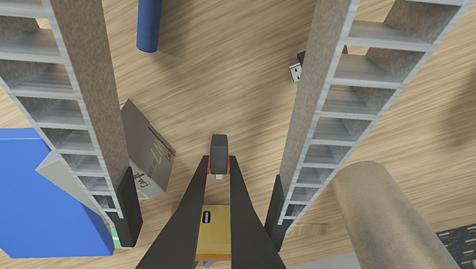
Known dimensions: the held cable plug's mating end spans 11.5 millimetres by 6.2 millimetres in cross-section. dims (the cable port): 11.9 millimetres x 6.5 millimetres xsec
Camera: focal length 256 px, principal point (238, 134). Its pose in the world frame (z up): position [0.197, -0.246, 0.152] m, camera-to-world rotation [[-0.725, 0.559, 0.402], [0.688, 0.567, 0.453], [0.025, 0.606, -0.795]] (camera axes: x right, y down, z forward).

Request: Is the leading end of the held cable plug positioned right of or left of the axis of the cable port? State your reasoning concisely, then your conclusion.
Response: Tip at (219, 173), cable port at (206, 216)
Gap along the axis ≈ 45.0 mm
Pushed straight in, it lands at (218, 211)
Its miss has a component of 12.2 px right
Scale that way ≈ 1.21 px/mm
Offset = 12.2 / 1.21 = 10.1 mm
Final answer: right

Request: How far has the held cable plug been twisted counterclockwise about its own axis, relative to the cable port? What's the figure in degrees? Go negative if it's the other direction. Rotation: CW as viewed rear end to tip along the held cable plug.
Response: 0

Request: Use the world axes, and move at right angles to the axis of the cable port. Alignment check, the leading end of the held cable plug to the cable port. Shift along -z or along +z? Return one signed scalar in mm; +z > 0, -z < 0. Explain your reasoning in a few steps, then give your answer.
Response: Move right ≈ -10.1 mm, along [-0.69, 0.72, -0.07]
Move farther from the camera ≈ -4.8 mm, along [0.05, -0.05, -1.00]
z: -10.1 × -0.07 + -4.8 × -1.0 = 5.5 mm
Final answer: 5.5

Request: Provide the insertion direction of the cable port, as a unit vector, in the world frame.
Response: [0.72, 0.69, 0.00]

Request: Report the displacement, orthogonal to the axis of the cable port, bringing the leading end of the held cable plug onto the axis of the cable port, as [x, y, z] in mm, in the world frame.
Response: [6.8, -7.1, 5.5]

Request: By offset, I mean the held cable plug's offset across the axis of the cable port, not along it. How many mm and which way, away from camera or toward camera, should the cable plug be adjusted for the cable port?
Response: 4.8 mm toward the camera.

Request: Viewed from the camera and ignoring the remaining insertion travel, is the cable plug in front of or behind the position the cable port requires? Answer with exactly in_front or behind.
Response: behind

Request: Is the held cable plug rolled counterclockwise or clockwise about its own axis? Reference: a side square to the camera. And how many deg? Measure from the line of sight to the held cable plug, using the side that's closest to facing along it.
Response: clockwise, 1 deg

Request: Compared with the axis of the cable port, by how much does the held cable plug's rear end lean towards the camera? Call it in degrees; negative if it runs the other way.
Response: -2

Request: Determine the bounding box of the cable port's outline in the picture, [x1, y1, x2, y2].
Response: [201, 210, 210, 223]

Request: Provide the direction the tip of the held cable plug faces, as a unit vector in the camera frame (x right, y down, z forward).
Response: [-0.05, 0.82, 0.58]

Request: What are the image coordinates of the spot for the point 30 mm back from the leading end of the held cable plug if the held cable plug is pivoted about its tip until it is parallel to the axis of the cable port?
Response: (219, 142)
